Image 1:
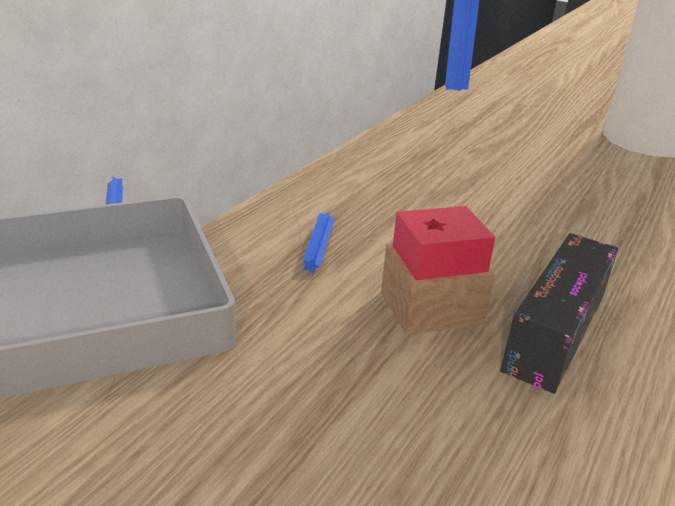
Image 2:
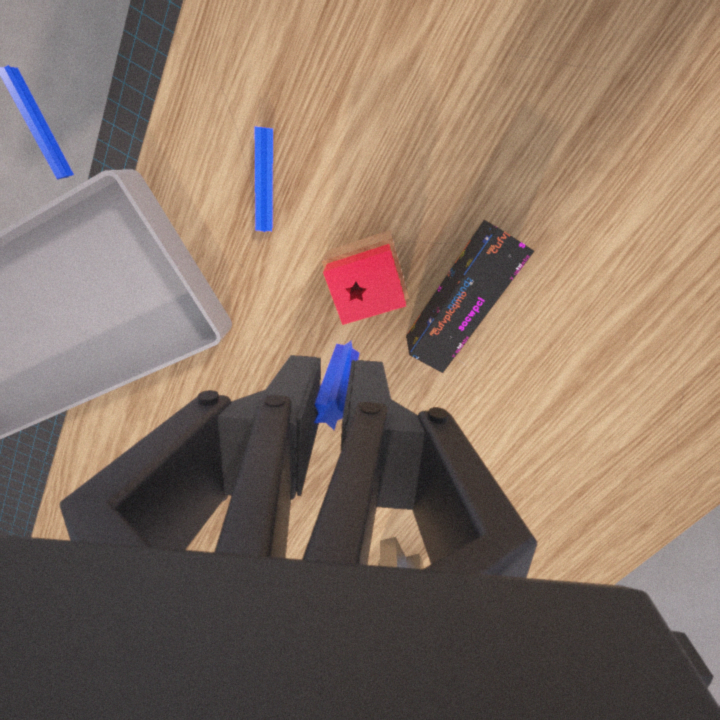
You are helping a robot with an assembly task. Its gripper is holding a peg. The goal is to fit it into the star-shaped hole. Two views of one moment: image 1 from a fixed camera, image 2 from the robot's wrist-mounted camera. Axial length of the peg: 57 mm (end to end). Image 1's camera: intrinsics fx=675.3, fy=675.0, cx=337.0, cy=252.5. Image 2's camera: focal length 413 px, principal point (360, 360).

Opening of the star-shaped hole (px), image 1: (434, 225)
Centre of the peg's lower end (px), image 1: (455, 88)
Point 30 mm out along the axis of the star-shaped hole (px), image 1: (443, 168)
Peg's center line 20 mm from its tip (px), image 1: (461, 39)
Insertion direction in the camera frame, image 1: [-0.06, 0.85, 0.52]
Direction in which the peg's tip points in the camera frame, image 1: [-0.05, 0.91, 0.42]
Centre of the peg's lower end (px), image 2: (346, 351)
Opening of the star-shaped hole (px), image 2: (356, 292)
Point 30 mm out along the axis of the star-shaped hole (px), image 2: (353, 309)
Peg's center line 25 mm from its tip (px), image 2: (340, 373)
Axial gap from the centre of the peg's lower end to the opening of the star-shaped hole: 68.9 mm
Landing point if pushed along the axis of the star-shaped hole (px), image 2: (354, 300)
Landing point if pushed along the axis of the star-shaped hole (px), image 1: (433, 229)
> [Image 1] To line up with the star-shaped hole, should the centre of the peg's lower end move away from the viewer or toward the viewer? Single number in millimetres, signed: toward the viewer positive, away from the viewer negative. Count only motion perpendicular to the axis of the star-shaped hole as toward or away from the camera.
-4.8
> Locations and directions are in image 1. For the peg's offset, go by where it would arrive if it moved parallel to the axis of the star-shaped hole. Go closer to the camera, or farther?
Farther.
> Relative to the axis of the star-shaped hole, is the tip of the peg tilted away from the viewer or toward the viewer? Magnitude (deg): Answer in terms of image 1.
6° toward
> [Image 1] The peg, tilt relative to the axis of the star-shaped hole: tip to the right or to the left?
Right
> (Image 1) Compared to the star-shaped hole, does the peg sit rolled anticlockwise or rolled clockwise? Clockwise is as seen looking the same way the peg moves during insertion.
Clockwise
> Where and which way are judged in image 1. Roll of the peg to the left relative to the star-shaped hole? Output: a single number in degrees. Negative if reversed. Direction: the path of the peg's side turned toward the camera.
21
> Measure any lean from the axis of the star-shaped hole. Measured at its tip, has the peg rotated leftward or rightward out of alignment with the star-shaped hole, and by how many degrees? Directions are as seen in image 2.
Rightward, 2°
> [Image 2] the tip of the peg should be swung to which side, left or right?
left
